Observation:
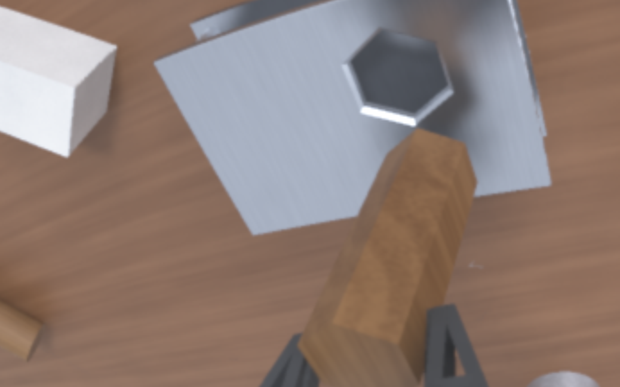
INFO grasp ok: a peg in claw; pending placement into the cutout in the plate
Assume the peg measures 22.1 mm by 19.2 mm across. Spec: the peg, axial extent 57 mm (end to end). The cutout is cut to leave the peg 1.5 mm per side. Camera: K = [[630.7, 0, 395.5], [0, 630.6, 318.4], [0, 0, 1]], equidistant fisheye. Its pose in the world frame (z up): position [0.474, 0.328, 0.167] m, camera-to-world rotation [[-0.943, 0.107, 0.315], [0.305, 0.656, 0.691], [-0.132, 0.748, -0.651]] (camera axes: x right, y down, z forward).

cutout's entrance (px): (397, 77)
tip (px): (432, 167)
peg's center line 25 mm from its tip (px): (405, 239)
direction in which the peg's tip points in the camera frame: [0.26, -0.75, 0.61]
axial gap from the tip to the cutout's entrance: 17.4 mm
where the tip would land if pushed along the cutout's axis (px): (438, 128)
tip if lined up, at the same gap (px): (387, 113)
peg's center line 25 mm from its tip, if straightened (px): (420, 238)
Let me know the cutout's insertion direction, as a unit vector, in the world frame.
[0.00, 0.00, -1.00]
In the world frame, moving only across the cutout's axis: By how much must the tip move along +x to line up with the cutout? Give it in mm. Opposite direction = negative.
5.5
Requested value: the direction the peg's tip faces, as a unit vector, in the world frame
[-0.13, 0.01, -0.99]
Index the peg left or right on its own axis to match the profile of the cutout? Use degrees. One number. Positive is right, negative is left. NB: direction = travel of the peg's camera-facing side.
2
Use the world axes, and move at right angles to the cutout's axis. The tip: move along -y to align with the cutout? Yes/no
yes
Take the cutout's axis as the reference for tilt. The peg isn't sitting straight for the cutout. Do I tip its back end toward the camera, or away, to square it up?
Toward
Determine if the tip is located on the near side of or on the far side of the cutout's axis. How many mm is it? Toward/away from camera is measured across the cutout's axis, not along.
far side, 12.0 mm
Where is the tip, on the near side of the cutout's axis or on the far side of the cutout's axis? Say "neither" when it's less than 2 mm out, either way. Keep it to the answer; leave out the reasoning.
far side
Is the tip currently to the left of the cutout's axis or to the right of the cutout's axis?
right
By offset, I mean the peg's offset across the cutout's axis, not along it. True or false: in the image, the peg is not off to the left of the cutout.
True
